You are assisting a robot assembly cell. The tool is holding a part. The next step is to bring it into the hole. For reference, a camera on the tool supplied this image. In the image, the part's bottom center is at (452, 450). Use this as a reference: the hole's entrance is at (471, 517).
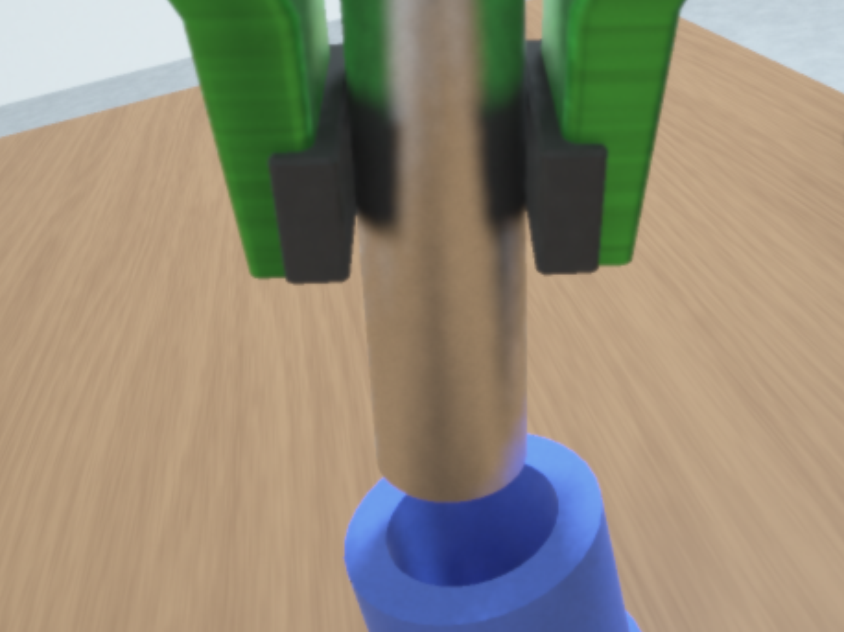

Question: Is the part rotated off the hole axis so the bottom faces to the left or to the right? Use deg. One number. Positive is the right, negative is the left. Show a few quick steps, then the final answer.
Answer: Bottom at (452, 450)
50 mm back along its center line: (435, 50)
If it were straight, that would be at (341, 61)
The difference has a component of 92.5 px to the right
At about 9.88 px/mm, that's 92.5 / 9.88 = 9.4 mm
Its top leans asin(9.4 / 50) = 11° that way, so its bottom points to the left
Answer: -11
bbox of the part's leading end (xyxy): [376, 405, 526, 502]
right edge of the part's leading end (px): (524, 439)
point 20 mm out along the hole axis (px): (435, 389)
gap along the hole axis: 11.2 mm
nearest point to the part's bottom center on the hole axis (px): (452, 447)
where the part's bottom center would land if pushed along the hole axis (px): (471, 520)
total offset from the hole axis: 0.6 mm
